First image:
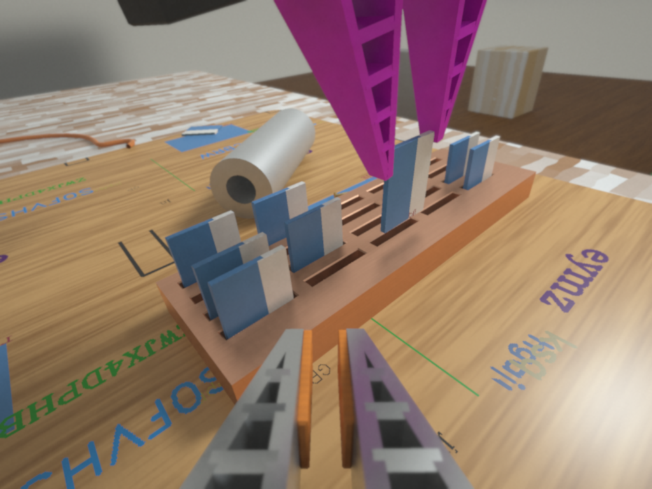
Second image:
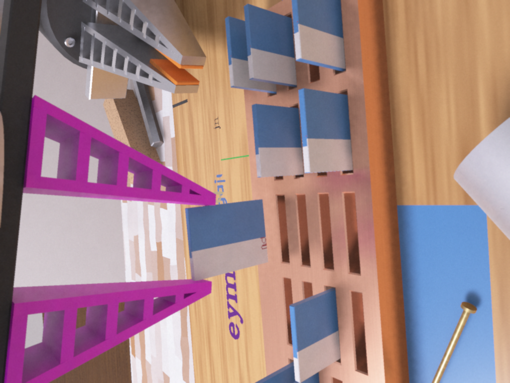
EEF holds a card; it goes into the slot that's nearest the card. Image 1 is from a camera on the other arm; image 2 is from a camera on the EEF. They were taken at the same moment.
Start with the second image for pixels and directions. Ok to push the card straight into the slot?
Not yet. Swing the card's back end 2° toward the viewer, pivoting on its leading end. Shift the card 0.9 mm toward the bottom of the picture and 3.5 mm toward the viewer. Then slide it straight in.
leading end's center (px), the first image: (402, 220)
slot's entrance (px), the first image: (394, 230)
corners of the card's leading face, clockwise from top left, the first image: (380, 231), (418, 208), (423, 210), (384, 233)
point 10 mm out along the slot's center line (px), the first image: (396, 209)
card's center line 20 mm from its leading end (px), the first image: (407, 172)
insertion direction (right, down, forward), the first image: [0.06, 0.82, 0.57]
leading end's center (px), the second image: (263, 230)
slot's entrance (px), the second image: (282, 229)
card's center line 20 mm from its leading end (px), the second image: (220, 238)
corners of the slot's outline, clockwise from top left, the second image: (276, 195), (283, 195), (289, 263), (281, 262)
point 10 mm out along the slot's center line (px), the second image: (263, 233)
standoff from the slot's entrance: 6.4 mm
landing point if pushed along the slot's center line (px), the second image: (276, 228)
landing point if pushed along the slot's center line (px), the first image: (401, 234)

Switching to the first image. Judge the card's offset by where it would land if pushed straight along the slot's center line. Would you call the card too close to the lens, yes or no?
Yes

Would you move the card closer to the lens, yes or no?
No
